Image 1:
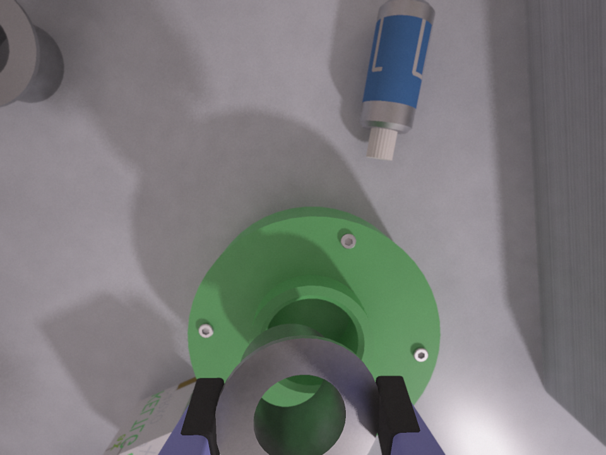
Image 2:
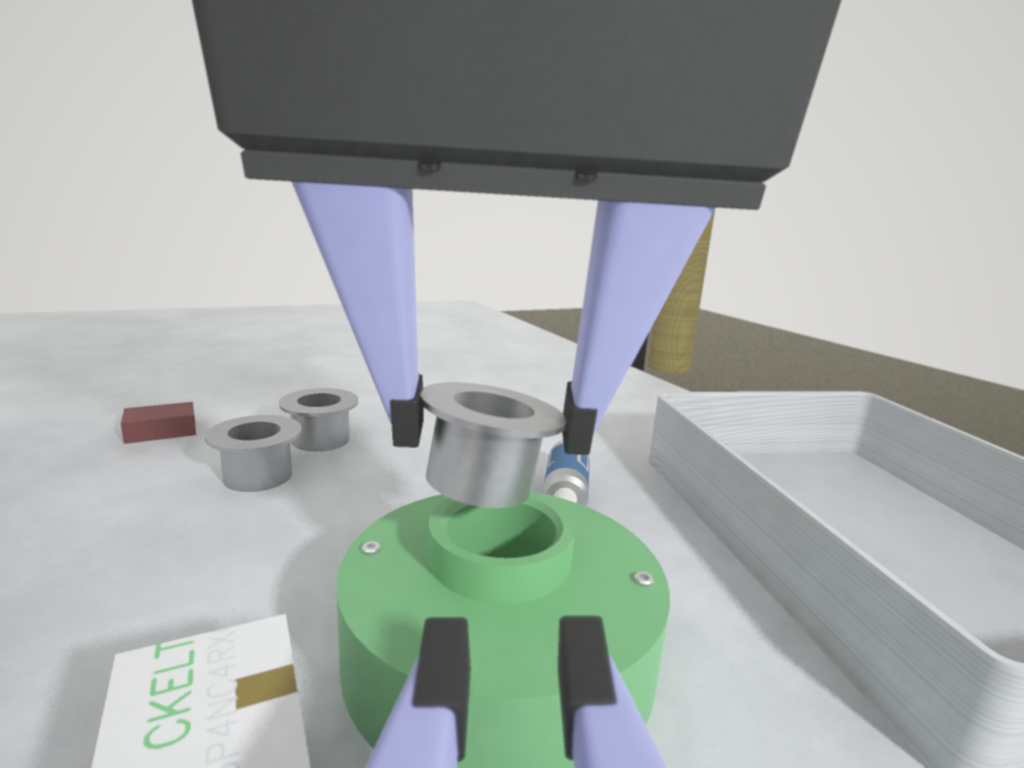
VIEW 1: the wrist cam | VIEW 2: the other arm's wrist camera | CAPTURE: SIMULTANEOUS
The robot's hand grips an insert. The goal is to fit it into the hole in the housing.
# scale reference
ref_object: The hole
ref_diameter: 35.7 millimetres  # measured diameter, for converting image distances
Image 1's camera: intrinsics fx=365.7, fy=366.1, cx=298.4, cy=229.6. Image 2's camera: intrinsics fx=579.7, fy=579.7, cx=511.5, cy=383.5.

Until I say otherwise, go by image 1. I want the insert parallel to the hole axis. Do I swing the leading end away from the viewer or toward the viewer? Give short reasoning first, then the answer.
If it were straight, the insert would be seen about 32° from end-on
It's seen about 28° from end-on
Its rear end leans 32 - 28 = 4° toward the viewer, so its leading end points away from the viewer
Final answer: toward
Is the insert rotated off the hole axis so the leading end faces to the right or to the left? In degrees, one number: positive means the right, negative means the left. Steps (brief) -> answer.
Leading end at [288, 371]
20 mm back along its center line: [297, 406]
If it were straight, that would be at [287, 411]
The difference has a component of 10.4 px to the right
At about 3.54 px/mm, that's 10.4 / 3.54 = 2.9 mm
Its rear end leans asin(2.9 / 20) = 8° that way, so its leading end points to the left
Final answer: -8
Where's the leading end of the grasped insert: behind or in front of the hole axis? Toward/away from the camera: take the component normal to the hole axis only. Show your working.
Image 1: leading end at [288, 371], hole at [311, 345]
Image 2: leading end at [478, 482], hole at [502, 522]
Let g be the gap along the axis, d the offset away from image 1's camera, and s the offset to the right in image 1
s ≈ -8.3 mm
In image 1 it looks 7.7 mm out along the axis: 0.47 g + 0.88 d + 0.05 s = 7.7
In image 2 it looks 11.6 mm out along the axis: 0.86 g - 0.51 d + 0.02 s = 11.6
Solving: g = 14.5 mm, d = 1.5 mm
Final answer: behind
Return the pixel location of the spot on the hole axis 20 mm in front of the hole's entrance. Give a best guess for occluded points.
[314, 376]
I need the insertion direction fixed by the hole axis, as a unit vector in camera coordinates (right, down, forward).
[0.00, -0.18, 0.98]
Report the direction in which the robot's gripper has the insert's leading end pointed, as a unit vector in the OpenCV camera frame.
[-0.15, -0.11, 0.98]
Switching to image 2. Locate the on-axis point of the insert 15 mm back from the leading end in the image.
[487, 437]
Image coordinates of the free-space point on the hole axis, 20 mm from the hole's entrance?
[505, 466]
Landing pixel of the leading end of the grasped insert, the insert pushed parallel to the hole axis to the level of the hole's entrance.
[476, 523]
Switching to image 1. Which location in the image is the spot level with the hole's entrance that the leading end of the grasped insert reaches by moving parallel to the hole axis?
[289, 349]
